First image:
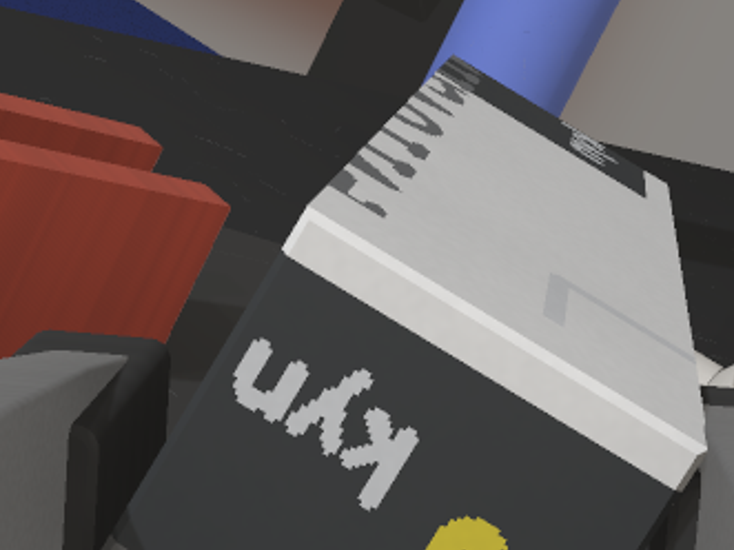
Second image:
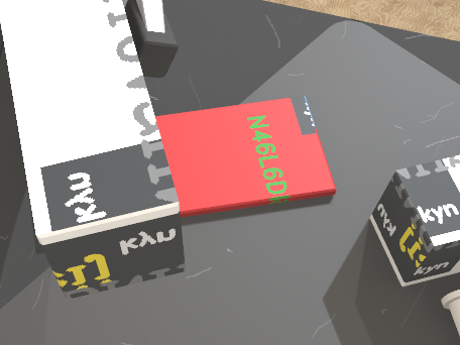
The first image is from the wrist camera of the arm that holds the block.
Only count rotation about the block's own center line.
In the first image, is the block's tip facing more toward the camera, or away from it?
Away
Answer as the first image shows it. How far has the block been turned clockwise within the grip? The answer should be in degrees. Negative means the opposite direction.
+26.4
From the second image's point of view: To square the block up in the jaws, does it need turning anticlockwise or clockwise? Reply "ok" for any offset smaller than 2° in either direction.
Clockwise
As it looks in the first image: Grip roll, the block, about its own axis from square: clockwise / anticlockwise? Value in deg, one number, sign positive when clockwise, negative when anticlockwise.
+26.4
